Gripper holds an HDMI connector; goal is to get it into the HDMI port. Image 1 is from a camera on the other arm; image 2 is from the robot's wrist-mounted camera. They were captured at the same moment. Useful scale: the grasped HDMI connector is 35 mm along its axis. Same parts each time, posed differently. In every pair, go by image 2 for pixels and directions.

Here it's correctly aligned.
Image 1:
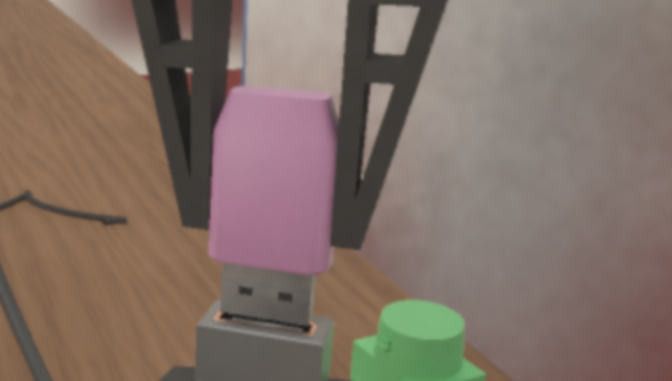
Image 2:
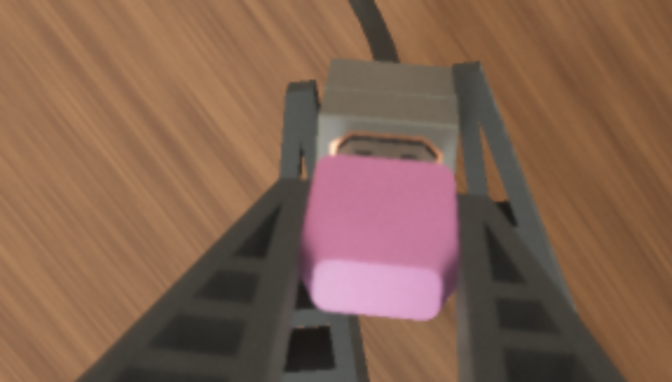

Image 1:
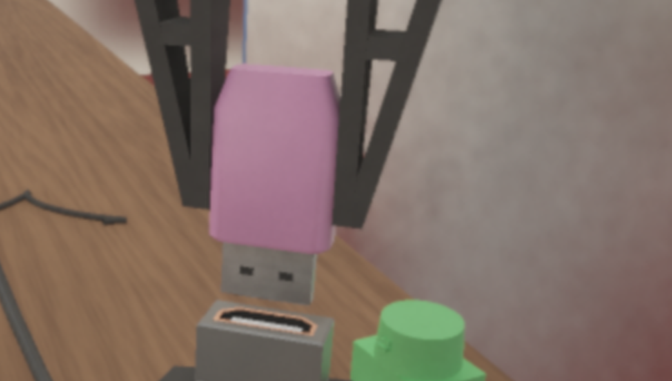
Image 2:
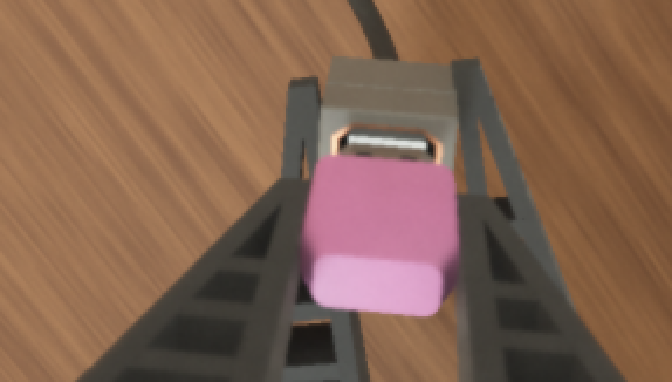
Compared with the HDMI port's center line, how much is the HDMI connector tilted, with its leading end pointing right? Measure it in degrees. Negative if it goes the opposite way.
0
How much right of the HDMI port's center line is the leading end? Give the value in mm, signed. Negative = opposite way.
0.0
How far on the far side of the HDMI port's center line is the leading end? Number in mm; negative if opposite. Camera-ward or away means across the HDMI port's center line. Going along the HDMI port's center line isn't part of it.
+0.1
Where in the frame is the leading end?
(385, 158)

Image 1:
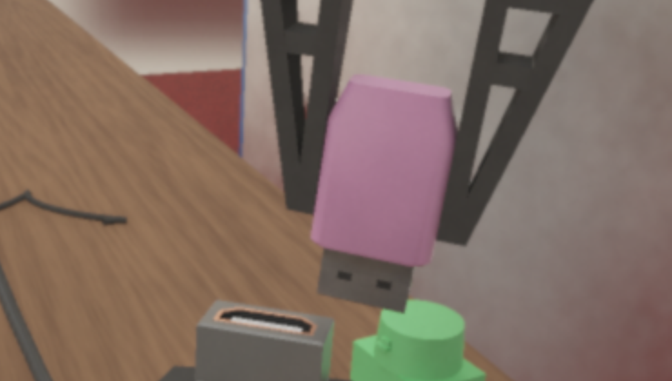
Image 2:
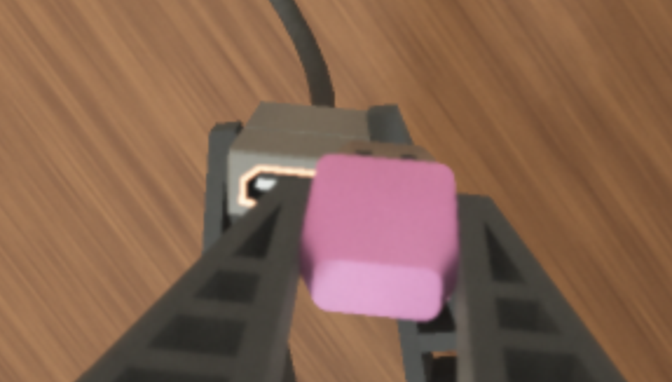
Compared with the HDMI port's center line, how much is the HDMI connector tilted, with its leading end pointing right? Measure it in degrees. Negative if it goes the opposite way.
-5
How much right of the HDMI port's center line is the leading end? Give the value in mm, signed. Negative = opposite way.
+10.7
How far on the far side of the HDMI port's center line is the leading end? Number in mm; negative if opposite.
-11.3
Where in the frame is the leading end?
(385, 156)
